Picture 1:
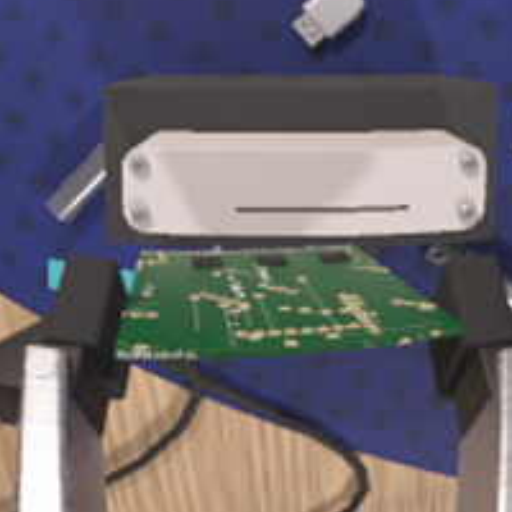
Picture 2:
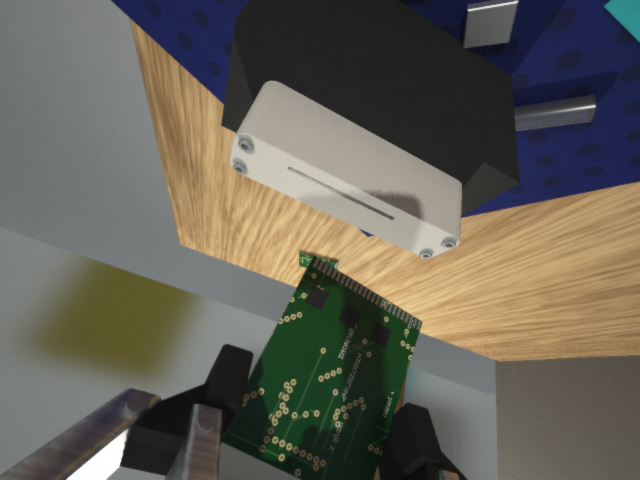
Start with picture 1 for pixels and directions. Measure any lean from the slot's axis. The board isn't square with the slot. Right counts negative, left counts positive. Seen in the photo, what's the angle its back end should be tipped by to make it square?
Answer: 9°
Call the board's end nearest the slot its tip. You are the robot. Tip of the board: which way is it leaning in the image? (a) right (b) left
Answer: b
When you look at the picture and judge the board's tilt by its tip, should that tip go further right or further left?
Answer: The tip should go further right.
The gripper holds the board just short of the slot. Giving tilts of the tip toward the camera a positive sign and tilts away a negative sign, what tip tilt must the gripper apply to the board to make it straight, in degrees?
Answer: +6°
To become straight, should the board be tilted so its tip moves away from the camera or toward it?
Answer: It should be tilted so its tip moves toward the camera.
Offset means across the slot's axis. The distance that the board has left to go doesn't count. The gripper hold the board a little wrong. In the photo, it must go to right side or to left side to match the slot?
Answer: Right side
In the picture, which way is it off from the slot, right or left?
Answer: left
